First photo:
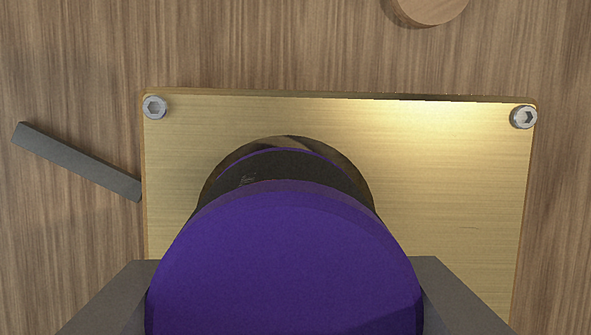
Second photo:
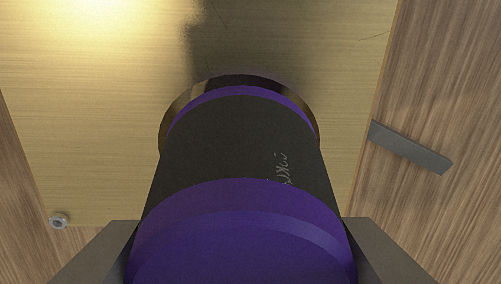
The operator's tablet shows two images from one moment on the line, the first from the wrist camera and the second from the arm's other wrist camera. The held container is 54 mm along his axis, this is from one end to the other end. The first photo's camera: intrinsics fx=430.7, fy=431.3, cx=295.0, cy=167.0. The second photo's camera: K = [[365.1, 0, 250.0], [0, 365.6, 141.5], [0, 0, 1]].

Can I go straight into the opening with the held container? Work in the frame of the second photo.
Yes. It's lined up and straight, so push it straight in.
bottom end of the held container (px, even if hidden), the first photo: [283, 228]
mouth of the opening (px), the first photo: [286, 225]
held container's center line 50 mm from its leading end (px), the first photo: [285, 321]
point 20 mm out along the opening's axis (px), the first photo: [286, 251]
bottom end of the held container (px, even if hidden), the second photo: [241, 150]
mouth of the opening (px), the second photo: [239, 149]
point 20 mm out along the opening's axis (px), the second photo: [239, 189]
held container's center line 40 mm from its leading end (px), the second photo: [241, 248]
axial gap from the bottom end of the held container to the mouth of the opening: 1.4 mm
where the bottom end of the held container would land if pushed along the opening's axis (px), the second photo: [241, 148]
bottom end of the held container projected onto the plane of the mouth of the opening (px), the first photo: [283, 226]
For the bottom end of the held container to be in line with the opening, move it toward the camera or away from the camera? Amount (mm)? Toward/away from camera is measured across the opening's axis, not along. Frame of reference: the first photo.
toward, 0.5 mm
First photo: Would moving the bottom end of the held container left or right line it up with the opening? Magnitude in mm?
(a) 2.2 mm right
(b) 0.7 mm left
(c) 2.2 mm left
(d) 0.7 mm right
d
